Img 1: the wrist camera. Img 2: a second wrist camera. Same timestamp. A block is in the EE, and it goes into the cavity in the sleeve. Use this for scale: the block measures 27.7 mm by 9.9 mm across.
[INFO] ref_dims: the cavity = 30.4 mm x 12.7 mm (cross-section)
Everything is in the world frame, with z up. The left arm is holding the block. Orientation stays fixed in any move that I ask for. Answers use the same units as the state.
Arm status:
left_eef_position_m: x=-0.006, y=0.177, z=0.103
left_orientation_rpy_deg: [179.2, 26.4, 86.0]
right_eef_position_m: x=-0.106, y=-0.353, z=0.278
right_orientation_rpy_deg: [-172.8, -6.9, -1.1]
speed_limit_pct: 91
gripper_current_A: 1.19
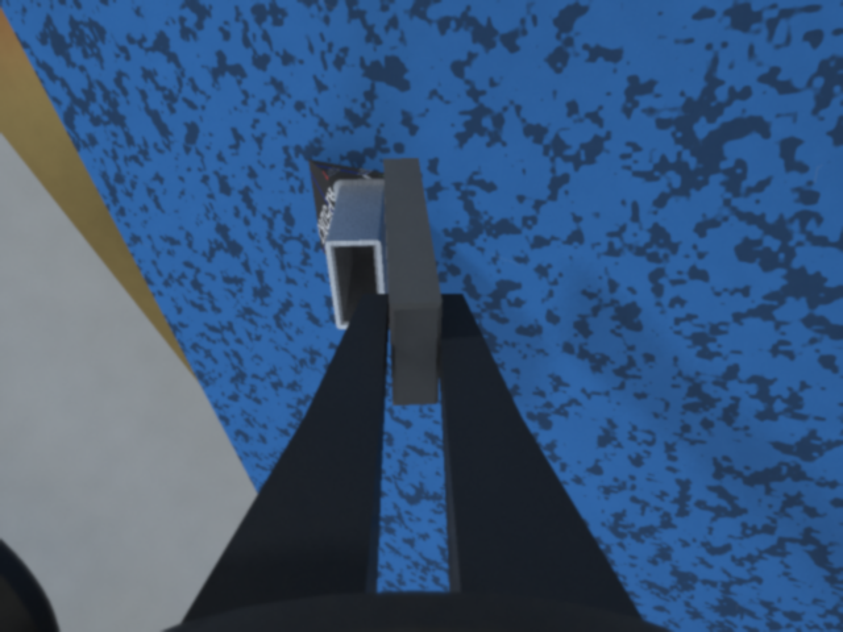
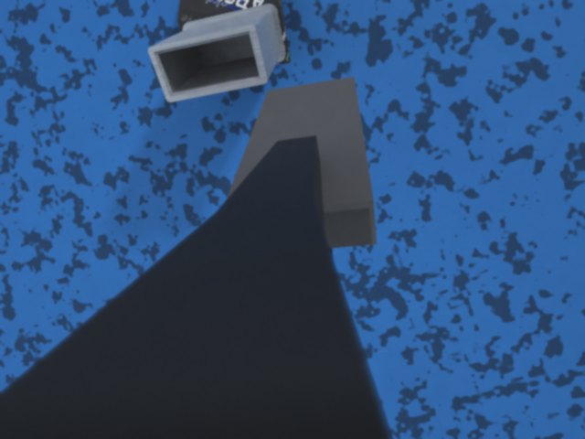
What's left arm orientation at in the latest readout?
[179.2, 26.4, 86.0]
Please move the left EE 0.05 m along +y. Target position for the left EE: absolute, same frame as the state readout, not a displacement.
x=-0.006, y=0.227, z=0.103
